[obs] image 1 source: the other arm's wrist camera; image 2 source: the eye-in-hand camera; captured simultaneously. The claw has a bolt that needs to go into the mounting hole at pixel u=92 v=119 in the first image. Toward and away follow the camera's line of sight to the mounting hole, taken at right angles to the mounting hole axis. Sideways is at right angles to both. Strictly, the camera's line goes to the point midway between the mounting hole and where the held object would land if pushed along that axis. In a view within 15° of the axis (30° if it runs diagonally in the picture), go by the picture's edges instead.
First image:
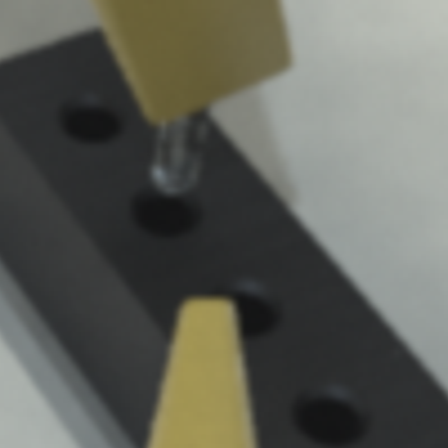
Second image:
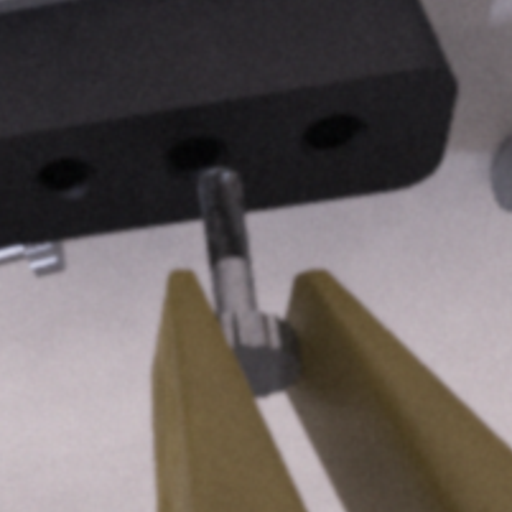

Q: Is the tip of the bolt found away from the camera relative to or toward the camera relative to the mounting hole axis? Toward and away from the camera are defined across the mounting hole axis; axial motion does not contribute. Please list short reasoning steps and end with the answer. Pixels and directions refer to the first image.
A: The first image: tip at (173, 176), mounting hole at (92, 119)
The second image: tip at (218, 180), mounting hole at (333, 137)
Let g be the gap along the axis, d the offset away from the first image's camera, and s the offset to the right in the first image
s ≈ 9.7 mm
In the first image it looks -5.6 mm out along the axis: 0.73 g + 0.69 d - 0.02 s = -5.6
In the second image it looks -14.0 mm across the axis (right is positive): 0.64 d - 0.77 s = -14.0
Solving: g = 2.2 mm, d = -10.2 mm
=> toward
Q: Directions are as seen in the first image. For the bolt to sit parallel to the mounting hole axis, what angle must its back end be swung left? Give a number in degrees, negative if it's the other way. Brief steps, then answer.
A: Tip at (173, 176)
10 mm back along its center line: (186, 116)
If it were straight, that would be at (182, 110)
The difference has a component of 4.7 px right
At about 9.39 px/mm, that's 4.7 / 9.39 = 0.5 mm
Its back end leans asin(0.5 / 10) = 3° that way, so its tip points left
=> 3
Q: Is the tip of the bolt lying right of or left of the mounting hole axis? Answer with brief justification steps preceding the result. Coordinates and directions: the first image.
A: Tip at (173, 176), mounting hole at (92, 119)
Gap along the axis ≈ 2.2 mm
Pushed straight in, it lands at (172, 190)
Its miss has a component of 86.5 px right
Scale that way ≈ 8.9 px/mm
Offset = 86.5 / 8.9 = 9.7 mm
=> right
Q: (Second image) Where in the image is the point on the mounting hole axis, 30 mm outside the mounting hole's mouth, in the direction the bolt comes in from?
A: (404, 342)
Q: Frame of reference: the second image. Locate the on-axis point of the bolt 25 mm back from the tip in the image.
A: (241, 350)
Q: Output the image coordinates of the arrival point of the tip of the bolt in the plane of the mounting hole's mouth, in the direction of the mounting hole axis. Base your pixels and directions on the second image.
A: (215, 167)
